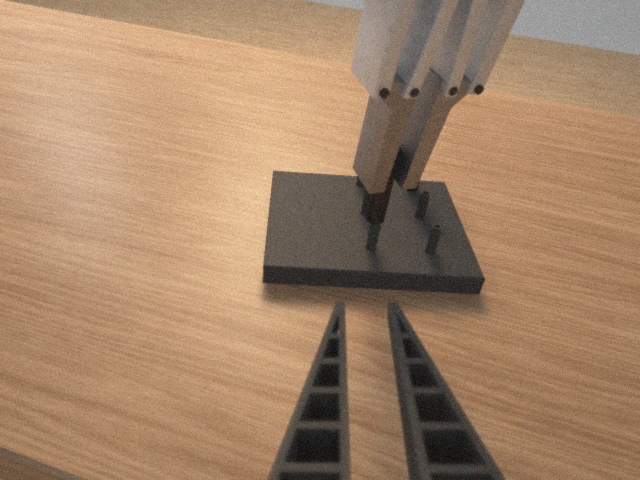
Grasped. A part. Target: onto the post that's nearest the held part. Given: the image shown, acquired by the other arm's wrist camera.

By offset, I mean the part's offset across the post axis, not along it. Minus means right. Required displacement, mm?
-1.0 mm
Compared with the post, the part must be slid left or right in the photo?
Right
